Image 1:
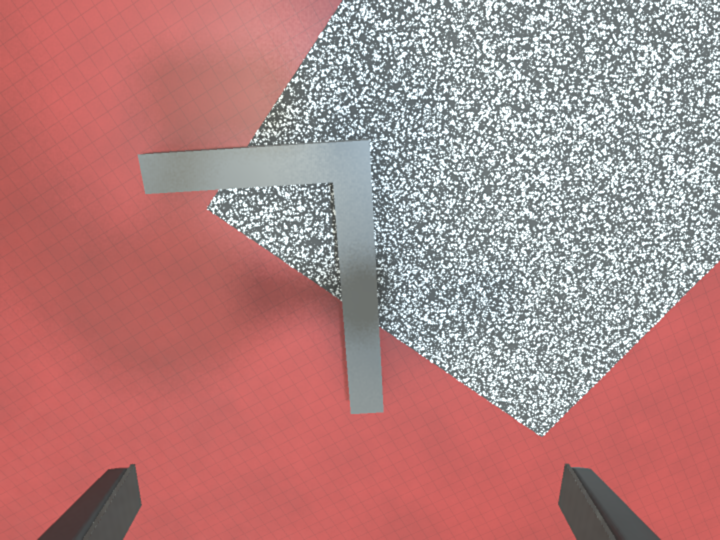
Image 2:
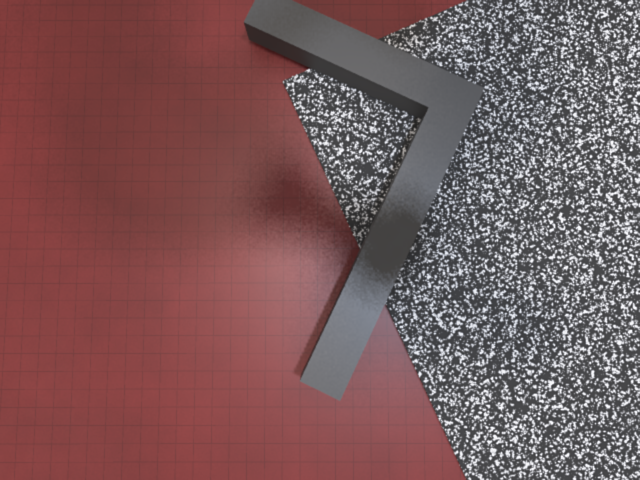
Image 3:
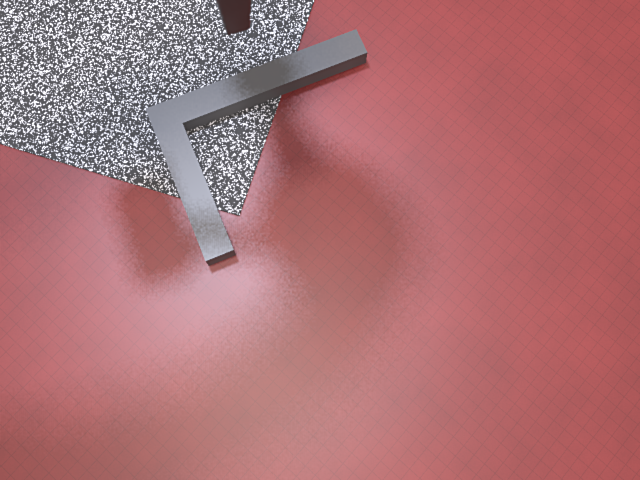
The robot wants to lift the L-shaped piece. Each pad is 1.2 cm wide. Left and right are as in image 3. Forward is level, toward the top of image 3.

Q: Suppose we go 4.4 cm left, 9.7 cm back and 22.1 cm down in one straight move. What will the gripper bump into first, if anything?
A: The L-shaped piece
